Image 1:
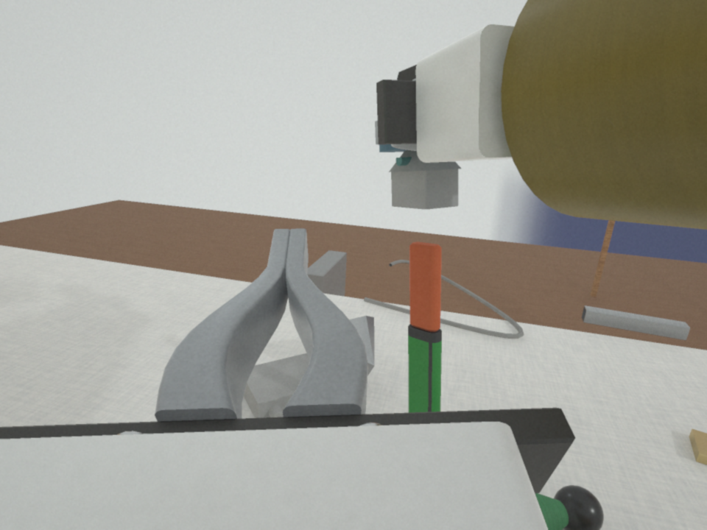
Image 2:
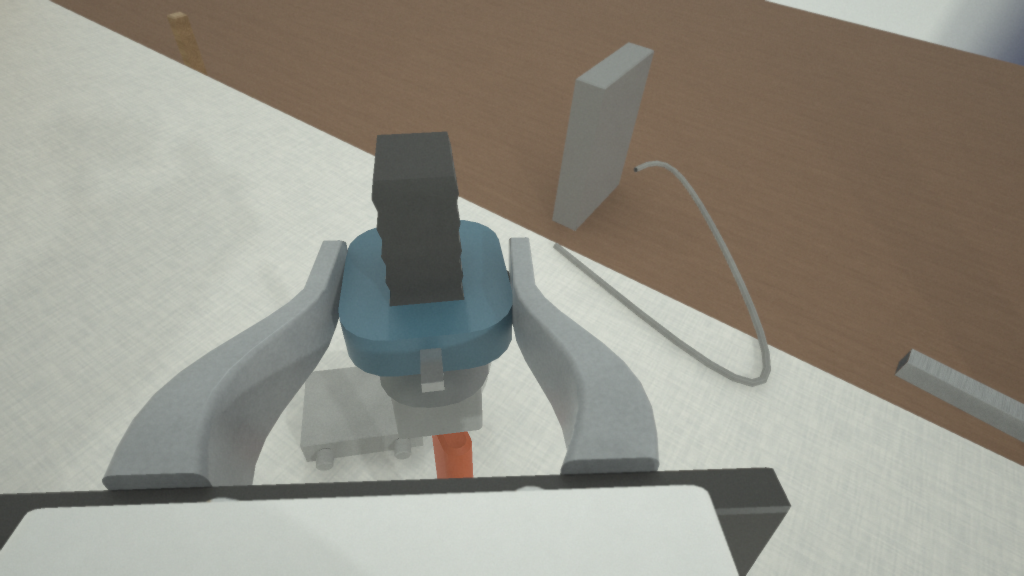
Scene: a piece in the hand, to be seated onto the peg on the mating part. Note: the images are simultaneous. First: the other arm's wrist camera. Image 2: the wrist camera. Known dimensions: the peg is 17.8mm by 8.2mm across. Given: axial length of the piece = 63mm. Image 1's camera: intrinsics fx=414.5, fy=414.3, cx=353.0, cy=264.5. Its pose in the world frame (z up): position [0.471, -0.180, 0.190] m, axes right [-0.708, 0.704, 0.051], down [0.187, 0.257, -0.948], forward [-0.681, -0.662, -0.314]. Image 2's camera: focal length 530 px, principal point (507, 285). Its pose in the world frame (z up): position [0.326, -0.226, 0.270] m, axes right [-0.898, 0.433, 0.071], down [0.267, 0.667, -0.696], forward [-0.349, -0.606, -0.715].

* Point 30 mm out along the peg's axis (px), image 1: (425, 183)
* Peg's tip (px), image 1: (425, 243)
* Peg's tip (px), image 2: (450, 426)
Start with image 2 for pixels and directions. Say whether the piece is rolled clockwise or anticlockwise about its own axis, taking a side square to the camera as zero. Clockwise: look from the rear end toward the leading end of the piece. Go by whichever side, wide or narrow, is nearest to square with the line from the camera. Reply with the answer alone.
Clockwise
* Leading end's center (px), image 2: (438, 387)
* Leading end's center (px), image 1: (423, 206)
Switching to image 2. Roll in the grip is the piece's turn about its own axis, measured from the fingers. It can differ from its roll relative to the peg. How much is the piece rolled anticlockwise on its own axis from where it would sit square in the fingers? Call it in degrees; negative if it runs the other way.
6
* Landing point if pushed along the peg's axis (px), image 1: (423, 244)
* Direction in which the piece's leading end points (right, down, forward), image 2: [-0.01, 0.78, 0.62]
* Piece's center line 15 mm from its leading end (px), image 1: (423, 175)
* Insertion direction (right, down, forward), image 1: [0.03, 0.97, 0.23]
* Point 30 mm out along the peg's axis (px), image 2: (443, 352)
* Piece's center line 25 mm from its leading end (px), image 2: (430, 313)
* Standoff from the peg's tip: 19.2 mm
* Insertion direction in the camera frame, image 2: [-0.02, 0.77, 0.64]
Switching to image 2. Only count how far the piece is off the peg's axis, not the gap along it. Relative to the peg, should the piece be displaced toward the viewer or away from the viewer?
Away from the viewer
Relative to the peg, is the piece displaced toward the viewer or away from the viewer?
Toward the viewer
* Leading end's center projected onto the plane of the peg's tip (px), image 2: (442, 431)
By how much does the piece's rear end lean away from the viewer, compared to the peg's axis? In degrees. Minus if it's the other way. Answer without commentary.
1
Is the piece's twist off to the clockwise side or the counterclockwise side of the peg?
clockwise
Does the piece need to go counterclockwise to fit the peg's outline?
Yes
